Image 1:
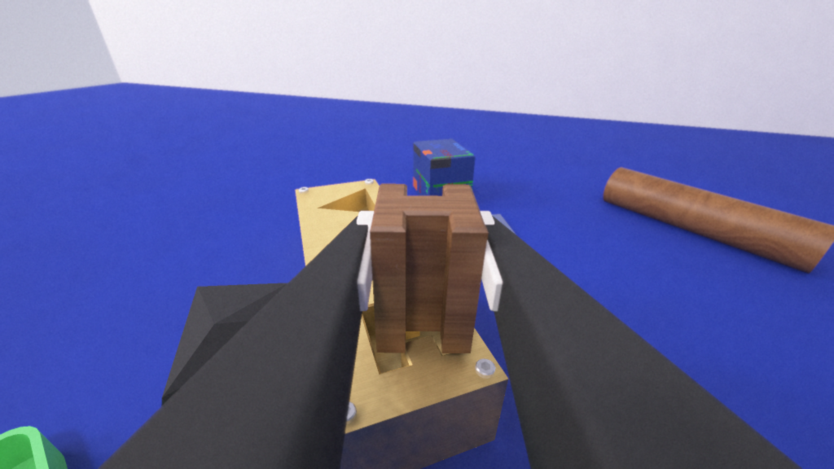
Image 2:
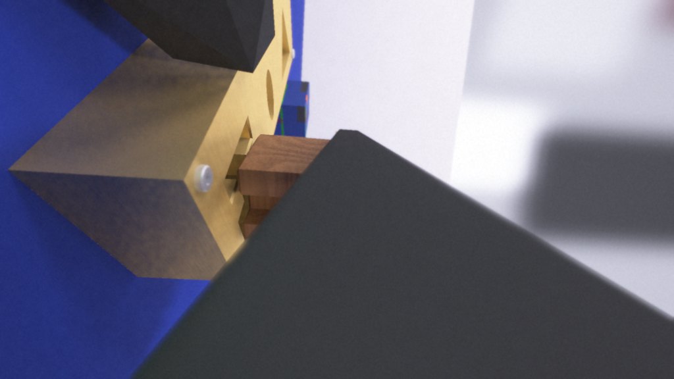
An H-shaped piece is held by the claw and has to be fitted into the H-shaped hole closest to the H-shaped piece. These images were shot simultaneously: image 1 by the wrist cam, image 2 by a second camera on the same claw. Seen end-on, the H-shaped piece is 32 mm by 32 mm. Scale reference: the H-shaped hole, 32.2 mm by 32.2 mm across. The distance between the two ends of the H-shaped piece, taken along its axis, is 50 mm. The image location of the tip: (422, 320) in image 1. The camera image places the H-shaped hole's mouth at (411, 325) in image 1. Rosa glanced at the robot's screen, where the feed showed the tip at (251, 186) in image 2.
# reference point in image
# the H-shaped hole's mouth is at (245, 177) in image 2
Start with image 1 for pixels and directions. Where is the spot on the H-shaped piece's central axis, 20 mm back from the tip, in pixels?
(423, 279)
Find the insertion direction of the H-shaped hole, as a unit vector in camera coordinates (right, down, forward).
[0.00, 0.86, 0.51]
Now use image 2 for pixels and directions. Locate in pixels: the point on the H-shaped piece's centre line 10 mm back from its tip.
(276, 187)
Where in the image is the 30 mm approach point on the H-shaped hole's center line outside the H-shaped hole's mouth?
(323, 182)
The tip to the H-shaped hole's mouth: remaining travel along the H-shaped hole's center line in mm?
1.4 mm
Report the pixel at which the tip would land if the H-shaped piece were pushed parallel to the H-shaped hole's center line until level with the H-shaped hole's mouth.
(247, 186)
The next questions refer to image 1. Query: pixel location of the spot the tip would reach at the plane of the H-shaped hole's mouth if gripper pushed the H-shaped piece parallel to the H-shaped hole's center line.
(422, 323)
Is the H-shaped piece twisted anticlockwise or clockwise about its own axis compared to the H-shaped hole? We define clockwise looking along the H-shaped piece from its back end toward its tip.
clockwise
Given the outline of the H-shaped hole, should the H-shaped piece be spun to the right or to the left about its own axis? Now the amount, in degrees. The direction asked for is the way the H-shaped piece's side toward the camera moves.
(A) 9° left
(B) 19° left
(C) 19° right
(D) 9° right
C
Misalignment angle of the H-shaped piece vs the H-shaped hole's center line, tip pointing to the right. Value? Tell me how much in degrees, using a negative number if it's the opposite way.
-1
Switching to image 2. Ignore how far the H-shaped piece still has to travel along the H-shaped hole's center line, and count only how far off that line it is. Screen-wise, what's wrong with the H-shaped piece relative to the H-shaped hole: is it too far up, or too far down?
It's too far down on the screen.
